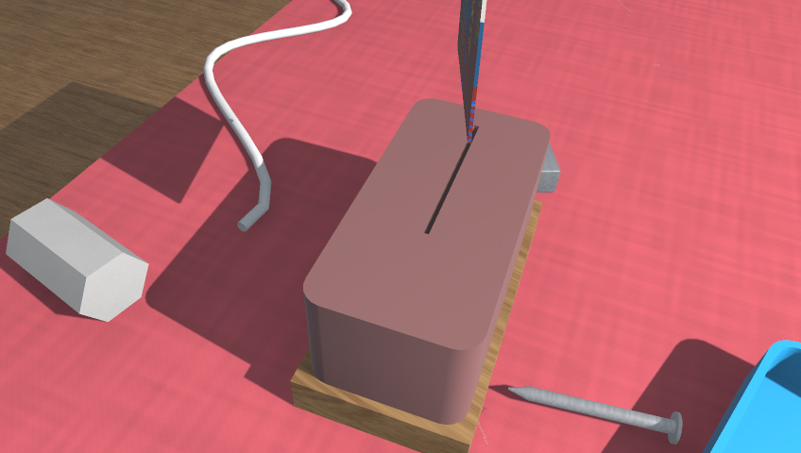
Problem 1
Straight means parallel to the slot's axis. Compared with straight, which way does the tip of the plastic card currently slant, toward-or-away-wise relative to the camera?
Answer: Toward the camera
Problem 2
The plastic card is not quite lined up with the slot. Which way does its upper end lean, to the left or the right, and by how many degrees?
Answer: To the left, 1.6°
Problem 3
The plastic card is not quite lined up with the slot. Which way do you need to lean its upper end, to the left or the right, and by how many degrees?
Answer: To the right, 1.6°
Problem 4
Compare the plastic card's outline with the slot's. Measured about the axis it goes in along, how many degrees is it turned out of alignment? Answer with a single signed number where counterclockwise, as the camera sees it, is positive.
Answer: +18.5 degrees
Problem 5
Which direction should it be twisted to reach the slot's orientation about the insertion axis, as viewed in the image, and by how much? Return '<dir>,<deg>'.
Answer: clockwise,18.5
